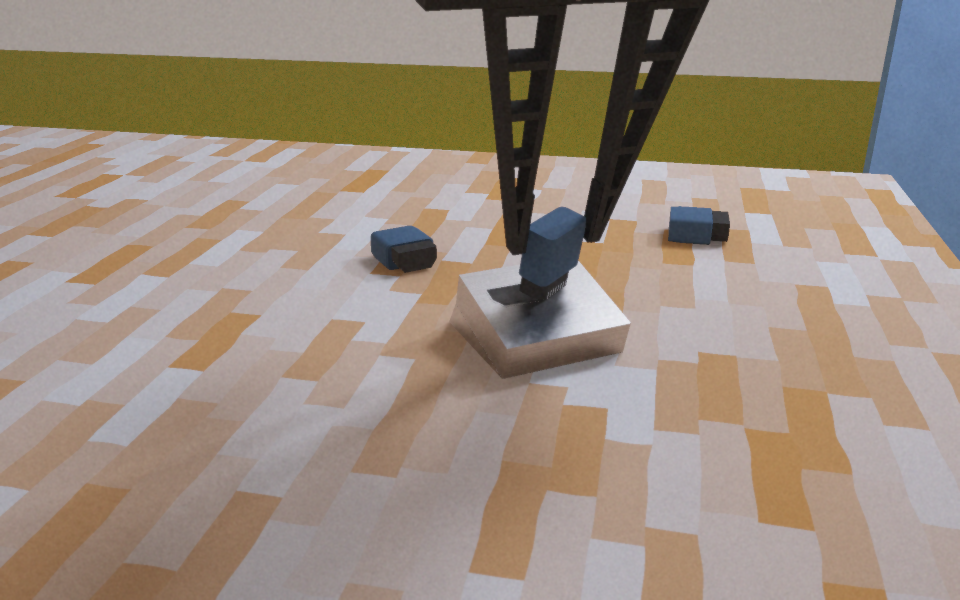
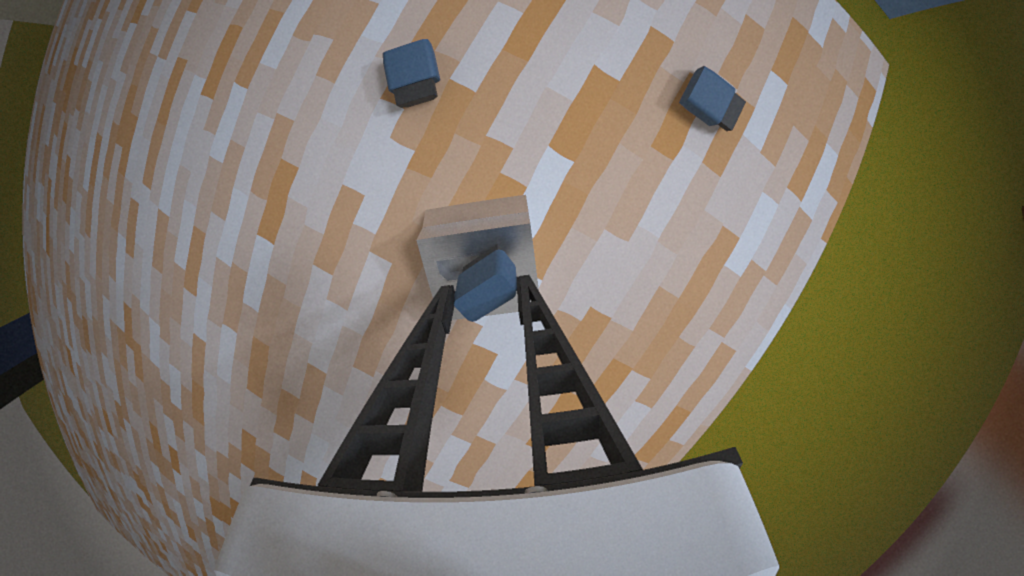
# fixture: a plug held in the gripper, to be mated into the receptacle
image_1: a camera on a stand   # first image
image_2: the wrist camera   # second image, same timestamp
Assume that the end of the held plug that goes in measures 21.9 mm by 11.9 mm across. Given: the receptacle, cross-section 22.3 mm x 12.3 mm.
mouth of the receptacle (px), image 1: x=515, y=294
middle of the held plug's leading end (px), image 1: x=544, y=287
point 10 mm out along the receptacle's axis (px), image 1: x=518, y=275
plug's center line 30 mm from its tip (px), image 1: x=556, y=229
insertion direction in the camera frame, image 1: [-0.10, 0.79, 0.61]
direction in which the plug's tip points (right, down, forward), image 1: [-0.11, 0.79, 0.60]
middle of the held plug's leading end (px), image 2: x=487, y=263
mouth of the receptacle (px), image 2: x=459, y=268
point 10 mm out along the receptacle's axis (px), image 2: x=457, y=278
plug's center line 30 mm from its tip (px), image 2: x=485, y=295
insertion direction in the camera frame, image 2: [-0.03, -0.50, 0.86]
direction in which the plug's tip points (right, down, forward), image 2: [-0.04, -0.50, 0.87]
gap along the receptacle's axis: 0.3 mm
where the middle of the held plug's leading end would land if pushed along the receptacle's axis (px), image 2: x=487, y=263
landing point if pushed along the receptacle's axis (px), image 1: x=544, y=287

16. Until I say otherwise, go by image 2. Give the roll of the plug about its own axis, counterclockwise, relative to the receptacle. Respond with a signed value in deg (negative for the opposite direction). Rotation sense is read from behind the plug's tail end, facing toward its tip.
27

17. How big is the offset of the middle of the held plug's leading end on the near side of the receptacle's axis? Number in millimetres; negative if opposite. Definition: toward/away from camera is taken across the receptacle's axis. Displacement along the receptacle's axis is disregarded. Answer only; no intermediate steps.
5.4

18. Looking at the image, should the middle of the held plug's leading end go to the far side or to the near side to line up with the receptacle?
far side

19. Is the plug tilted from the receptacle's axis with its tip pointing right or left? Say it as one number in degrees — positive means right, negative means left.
-1

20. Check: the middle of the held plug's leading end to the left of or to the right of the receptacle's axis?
right

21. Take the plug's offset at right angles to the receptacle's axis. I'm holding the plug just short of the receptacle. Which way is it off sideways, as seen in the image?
Right.

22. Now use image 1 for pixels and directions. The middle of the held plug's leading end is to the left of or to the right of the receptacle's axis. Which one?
right

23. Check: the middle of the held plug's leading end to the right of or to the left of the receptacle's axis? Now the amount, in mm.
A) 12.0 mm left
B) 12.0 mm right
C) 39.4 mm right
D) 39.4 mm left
B
